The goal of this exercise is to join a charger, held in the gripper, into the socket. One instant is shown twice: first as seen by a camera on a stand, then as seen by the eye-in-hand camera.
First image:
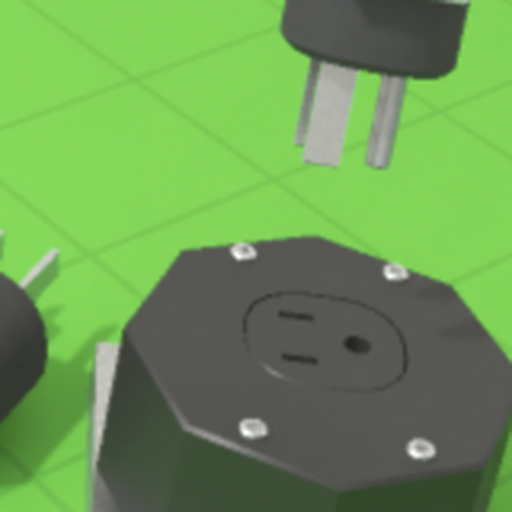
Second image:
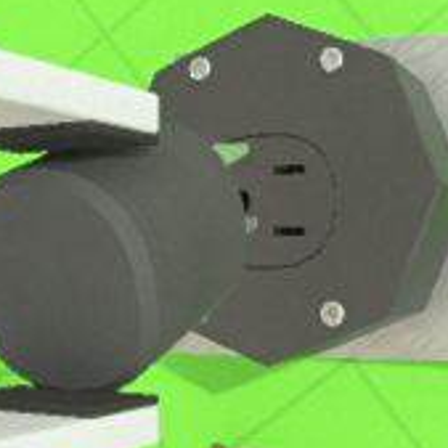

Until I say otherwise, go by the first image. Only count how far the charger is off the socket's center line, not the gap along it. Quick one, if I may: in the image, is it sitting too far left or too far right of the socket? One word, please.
left

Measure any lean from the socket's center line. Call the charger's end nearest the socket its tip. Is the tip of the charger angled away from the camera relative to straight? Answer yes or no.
no
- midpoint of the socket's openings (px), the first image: (325, 340)
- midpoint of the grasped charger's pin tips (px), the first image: (343, 160)
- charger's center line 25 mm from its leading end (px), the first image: (372, 21)
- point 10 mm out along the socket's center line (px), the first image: (336, 297)
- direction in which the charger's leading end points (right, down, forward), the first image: [-0.19, 0.97, 0.16]
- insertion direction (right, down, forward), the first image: [-0.16, 0.86, 0.49]
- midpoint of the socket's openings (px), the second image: (265, 201)
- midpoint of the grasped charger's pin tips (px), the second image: (208, 185)
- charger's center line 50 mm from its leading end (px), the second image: (48, 289)
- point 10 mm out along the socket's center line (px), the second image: (247, 197)
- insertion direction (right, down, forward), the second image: [0.34, 0.00, 0.94]
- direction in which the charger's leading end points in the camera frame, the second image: [0.35, -0.33, 0.88]
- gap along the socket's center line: 39.0 mm
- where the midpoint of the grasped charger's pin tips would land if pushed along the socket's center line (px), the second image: (286, 200)
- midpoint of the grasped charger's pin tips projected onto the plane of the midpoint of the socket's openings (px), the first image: (300, 337)

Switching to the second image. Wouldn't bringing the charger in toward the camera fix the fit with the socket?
No

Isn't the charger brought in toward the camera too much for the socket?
Yes

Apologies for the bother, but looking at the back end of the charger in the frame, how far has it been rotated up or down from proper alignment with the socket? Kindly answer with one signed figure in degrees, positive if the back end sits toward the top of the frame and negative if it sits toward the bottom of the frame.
-20°

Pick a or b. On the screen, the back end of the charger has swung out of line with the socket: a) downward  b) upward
a
